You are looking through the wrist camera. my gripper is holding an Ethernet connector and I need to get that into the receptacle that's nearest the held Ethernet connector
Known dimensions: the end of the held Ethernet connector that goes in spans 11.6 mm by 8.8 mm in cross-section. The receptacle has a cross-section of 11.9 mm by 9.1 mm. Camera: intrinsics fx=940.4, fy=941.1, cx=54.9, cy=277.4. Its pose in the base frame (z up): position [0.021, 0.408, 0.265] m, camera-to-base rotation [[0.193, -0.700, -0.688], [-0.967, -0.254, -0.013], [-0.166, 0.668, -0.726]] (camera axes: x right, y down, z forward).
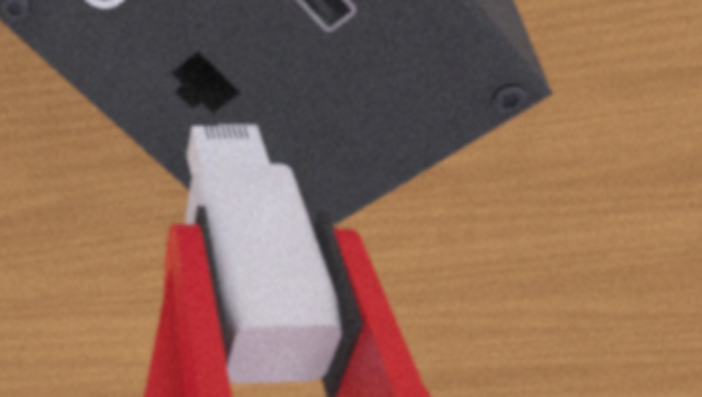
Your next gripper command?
Swing the Ethernet connector's tail end 12 degrees left and 4 degrees toward the camera, pivoting on its leading end. Turn it 40 degrees clockwise, as seen from its tail end. Shift the Ethernet connector 3.7 mm left and 4.5 mm toward the camera. Then slide it straight in.

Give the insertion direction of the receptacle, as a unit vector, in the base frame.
[0.00, 0.00, -1.00]

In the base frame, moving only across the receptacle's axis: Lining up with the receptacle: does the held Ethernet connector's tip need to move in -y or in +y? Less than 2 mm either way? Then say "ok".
+y

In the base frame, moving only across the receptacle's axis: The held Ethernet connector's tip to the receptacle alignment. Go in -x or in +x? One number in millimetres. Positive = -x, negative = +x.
-3.5

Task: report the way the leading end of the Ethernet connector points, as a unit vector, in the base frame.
[0.02, 0.23, -0.97]
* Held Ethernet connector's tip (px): (221, 139)
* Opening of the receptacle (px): (205, 82)
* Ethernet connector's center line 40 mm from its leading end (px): (268, 304)
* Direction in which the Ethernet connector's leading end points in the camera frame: [-0.06, -0.72, 0.69]
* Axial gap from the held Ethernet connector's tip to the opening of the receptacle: 11.8 mm
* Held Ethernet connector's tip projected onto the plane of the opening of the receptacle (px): (223, 104)
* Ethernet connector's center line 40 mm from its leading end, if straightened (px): (211, 290)
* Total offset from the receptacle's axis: 5.8 mm
